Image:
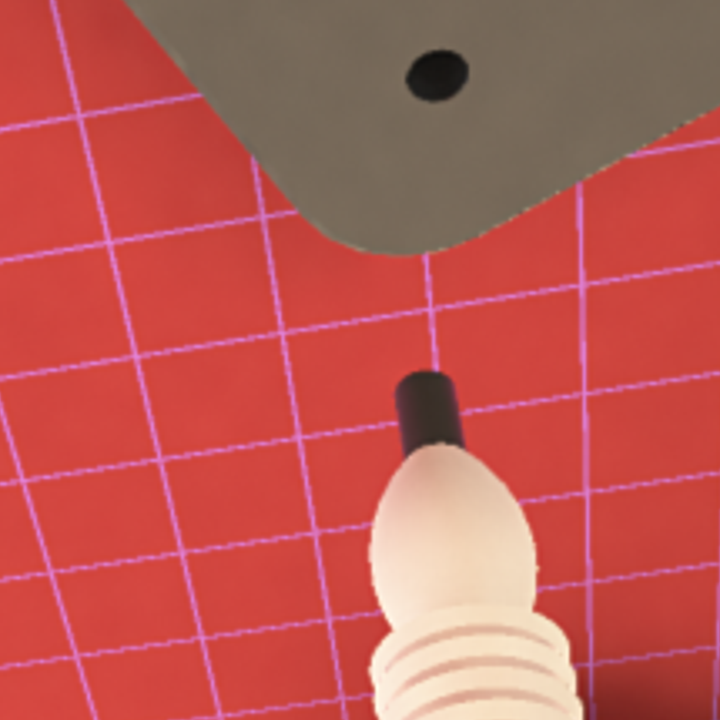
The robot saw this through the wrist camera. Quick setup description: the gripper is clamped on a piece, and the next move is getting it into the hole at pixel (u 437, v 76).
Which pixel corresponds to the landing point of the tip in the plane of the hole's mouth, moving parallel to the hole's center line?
(379, 196)
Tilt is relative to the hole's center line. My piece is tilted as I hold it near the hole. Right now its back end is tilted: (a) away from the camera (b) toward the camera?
a
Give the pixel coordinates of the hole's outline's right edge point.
(467, 68)
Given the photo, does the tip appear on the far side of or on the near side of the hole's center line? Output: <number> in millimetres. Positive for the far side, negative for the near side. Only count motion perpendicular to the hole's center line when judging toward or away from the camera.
+9
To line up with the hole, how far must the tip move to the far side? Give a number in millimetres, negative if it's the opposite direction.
-9
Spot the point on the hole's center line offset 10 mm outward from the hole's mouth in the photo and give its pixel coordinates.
(462, 161)
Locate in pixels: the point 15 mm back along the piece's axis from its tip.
(454, 573)
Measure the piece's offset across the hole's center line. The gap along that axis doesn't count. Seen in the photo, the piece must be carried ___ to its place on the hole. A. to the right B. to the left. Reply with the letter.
A
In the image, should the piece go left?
No
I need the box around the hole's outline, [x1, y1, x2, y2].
[407, 50, 468, 102]
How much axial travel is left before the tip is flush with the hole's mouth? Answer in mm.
21 mm
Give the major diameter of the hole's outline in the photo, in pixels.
63
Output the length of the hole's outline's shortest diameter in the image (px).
50
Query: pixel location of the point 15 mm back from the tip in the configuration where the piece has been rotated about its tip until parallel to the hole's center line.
(464, 562)
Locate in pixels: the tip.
(424, 390)
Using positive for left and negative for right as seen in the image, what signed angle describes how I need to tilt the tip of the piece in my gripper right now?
3°
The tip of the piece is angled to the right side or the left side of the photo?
It is angled to the right side.
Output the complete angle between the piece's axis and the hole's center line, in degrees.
4
